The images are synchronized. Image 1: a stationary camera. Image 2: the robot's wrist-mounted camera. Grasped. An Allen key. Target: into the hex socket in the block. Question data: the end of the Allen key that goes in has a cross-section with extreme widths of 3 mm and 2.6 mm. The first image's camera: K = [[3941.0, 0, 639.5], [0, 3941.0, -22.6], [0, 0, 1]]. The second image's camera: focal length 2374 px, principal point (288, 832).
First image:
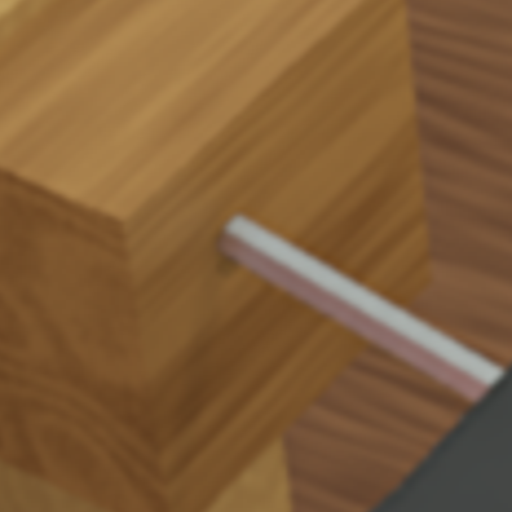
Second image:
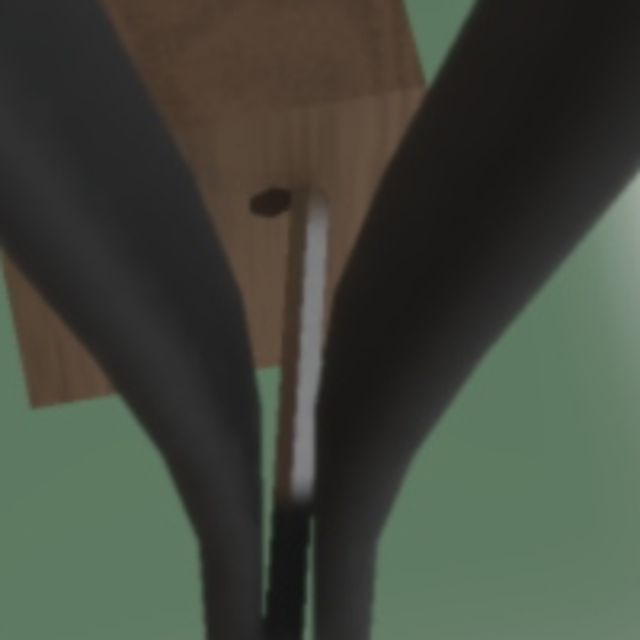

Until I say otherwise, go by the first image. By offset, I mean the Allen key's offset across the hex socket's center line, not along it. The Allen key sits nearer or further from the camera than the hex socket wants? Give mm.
Nearer, 2 mm.

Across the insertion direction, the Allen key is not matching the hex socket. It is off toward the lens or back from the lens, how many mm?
Toward the lens, 2 mm.

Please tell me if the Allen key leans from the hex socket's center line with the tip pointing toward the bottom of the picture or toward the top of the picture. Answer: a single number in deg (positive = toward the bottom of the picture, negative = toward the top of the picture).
-7

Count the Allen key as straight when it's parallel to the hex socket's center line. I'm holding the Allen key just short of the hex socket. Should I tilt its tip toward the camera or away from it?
Away from the camera.

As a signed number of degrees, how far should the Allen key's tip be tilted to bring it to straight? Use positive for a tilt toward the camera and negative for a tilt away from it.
-13°

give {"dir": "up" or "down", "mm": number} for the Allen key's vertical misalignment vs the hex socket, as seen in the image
{"dir": "up", "mm": 1}

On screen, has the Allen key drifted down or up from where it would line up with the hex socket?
Up

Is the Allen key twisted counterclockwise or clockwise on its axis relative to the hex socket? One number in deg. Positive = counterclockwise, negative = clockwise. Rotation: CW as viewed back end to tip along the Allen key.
0
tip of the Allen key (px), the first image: (227, 233)
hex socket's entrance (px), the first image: (232, 254)
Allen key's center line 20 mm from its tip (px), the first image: (477, 381)
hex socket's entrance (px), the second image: (272, 202)
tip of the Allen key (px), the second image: (310, 195)
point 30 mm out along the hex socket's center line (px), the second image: (361, 581)
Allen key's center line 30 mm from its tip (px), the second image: (286, 592)
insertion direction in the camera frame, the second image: [-0.20, -0.91, 0.35]
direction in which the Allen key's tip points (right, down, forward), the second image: [0.05, -0.95, 0.31]
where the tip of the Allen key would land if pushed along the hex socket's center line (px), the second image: (308, 190)
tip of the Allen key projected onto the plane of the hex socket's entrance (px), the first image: (222, 231)
